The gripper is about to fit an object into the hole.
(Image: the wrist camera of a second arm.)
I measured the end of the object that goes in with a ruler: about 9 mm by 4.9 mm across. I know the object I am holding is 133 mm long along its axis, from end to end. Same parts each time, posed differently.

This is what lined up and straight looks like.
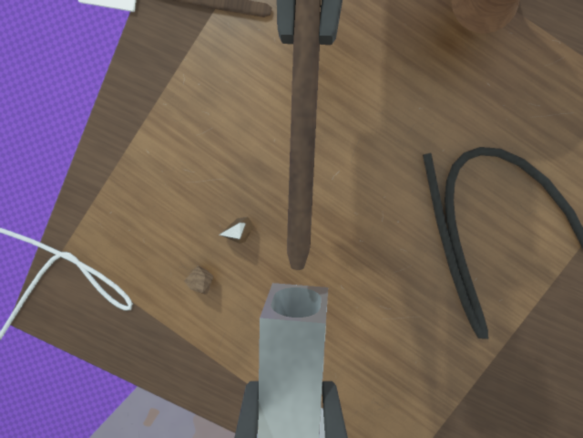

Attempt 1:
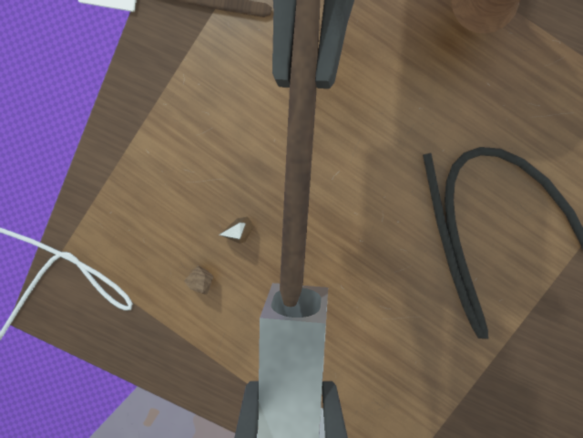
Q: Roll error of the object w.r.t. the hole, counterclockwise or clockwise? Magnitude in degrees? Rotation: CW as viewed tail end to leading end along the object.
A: 0.0 degrees

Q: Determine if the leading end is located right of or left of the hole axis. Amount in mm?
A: Left, 1.4 mm

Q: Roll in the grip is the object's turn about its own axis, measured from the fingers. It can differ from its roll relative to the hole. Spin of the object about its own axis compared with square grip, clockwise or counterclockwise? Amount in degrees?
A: Counterclockwise, 6.4 degrees

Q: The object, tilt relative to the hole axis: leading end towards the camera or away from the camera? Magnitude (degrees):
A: Away, 4.2 degrees

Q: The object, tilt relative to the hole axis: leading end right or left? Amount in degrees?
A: Left, 1.2 degrees

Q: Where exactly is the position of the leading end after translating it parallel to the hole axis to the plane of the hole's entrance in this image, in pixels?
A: (290, 303)

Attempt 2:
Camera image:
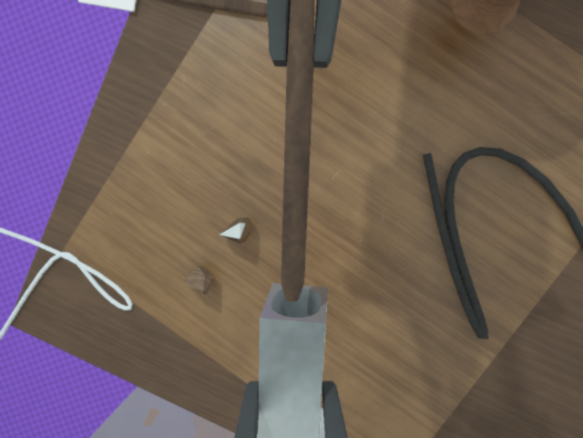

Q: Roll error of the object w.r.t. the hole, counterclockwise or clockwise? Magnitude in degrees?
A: Counterclockwise, 3.0 degrees

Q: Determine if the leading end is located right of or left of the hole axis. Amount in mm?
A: Left, 1.0 mm

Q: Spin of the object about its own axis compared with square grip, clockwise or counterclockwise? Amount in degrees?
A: Counterclockwise, 3.3 degrees

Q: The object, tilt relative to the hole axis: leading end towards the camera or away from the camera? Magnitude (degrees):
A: Away, 0.3 degrees

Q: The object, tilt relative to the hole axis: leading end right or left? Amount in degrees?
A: 0.0 degrees

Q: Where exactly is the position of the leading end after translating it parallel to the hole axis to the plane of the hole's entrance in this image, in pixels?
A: (291, 313)

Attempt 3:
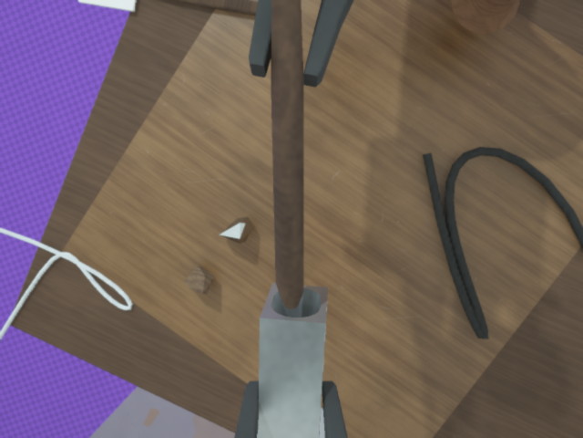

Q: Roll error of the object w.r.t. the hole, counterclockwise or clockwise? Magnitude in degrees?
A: Counterclockwise, 23.5 degrees

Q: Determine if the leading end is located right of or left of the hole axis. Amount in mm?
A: Left, 1.6 mm

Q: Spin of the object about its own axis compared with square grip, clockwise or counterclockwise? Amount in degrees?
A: Counterclockwise, 25.1 degrees

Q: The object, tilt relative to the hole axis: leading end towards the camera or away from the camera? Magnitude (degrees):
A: Away, 4.5 degrees

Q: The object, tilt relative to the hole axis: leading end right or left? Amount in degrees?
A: Right, 2.3 degrees

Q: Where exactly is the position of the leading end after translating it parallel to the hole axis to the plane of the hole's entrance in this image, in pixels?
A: (289, 311)

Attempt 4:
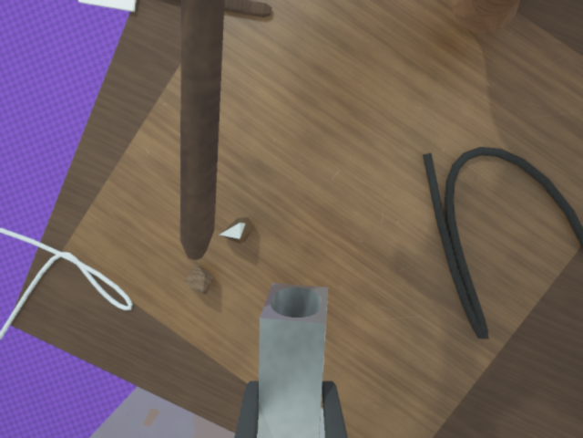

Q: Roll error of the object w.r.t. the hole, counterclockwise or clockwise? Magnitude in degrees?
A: Clockwise, 2.2 degrees

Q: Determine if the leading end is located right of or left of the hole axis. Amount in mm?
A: Left, 21.0 mm

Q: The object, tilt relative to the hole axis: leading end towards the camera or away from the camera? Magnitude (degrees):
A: Away, 11.8 degrees

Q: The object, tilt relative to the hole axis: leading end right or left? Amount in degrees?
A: Left, 4.0 degrees

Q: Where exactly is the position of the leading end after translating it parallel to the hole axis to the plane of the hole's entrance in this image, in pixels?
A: (199, 329)

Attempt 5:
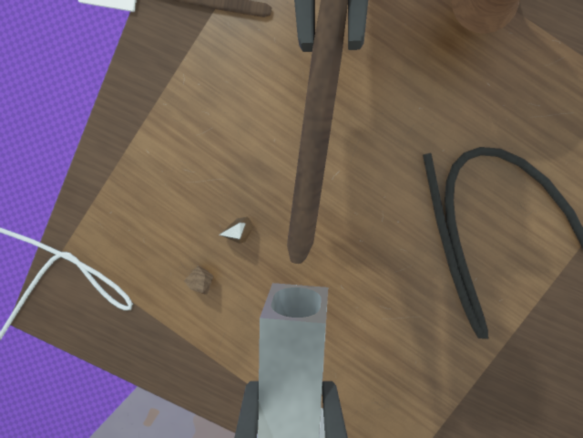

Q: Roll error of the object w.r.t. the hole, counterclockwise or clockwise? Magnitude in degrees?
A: Clockwise, 15.1 degrees

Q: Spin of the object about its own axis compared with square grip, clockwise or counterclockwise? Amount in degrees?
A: Clockwise, 15.4 degrees

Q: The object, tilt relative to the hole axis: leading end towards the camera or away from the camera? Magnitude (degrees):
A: Away, 2.3 degrees

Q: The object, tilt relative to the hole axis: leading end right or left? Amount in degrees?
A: Left, 5.3 degrees

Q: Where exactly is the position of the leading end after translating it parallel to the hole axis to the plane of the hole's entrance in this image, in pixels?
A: (297, 291)

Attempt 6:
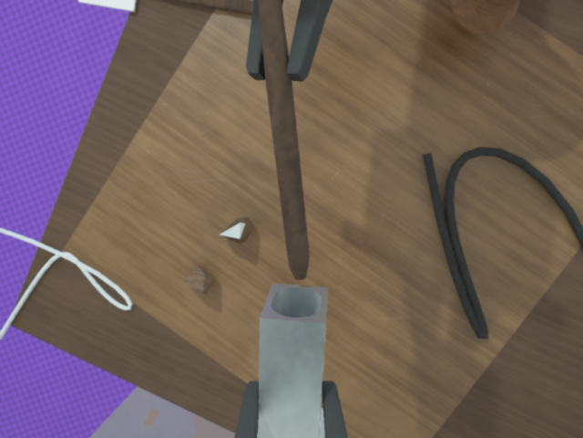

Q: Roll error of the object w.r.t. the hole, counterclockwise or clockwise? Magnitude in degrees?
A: Counterclockwise, 0.9 degrees

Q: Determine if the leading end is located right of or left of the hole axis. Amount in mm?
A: Right, 0.7 mm

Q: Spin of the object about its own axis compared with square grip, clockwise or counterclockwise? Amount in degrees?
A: Counterclockwise, 20.2 degrees

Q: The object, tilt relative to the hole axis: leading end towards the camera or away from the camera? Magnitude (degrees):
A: Away, 8.9 degrees

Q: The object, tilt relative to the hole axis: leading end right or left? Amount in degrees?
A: Right, 7.6 degrees

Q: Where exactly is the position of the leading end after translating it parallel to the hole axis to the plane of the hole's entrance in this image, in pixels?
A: (300, 285)

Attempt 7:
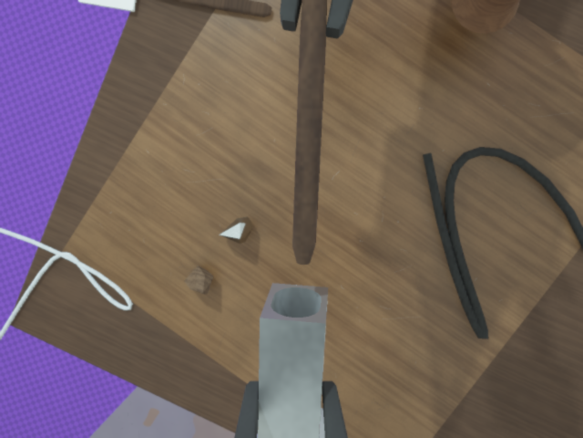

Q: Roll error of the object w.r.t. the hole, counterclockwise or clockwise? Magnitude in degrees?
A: 0.0 degrees

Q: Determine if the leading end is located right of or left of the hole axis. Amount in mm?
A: Right, 1.2 mm

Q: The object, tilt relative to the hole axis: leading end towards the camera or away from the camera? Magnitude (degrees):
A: Towards, 0.2 degrees

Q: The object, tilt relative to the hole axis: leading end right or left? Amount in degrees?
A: 0.0 degrees

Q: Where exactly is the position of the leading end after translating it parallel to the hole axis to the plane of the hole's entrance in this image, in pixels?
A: (301, 303)
